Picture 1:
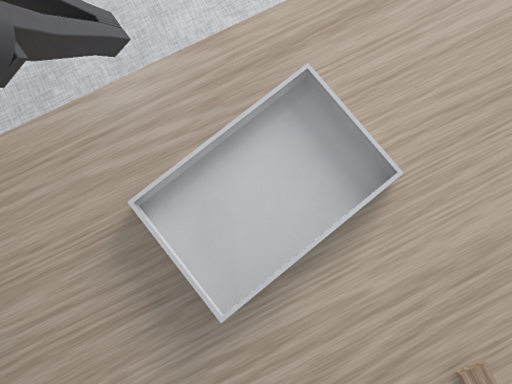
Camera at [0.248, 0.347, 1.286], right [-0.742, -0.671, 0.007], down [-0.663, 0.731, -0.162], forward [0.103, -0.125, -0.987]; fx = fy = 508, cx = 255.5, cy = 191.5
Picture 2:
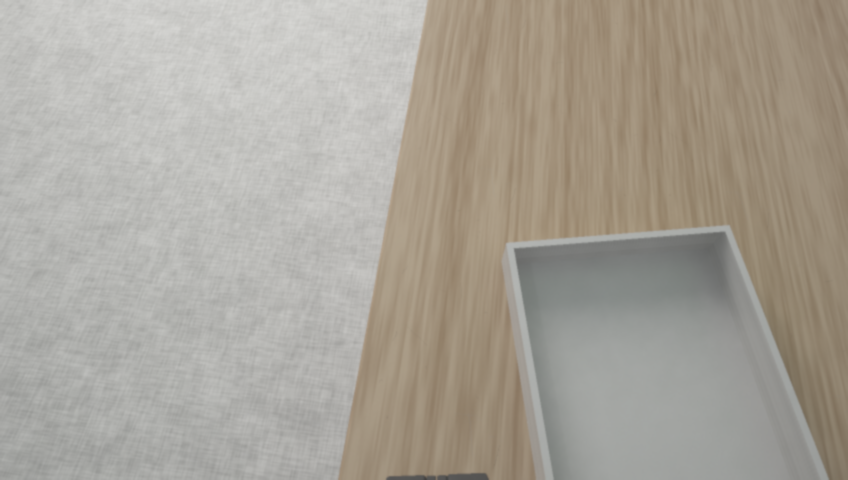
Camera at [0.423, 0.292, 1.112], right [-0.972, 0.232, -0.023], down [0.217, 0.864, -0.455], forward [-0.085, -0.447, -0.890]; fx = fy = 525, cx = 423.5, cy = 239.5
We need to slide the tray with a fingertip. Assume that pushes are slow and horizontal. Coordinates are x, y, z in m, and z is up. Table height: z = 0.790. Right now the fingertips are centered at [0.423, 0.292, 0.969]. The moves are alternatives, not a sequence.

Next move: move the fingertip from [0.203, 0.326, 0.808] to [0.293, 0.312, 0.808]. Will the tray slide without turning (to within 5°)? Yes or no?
No

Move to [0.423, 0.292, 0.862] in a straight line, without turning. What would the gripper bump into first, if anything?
Nothing

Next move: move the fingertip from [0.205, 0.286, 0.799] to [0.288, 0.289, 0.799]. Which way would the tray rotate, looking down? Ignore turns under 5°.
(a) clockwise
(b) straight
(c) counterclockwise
a
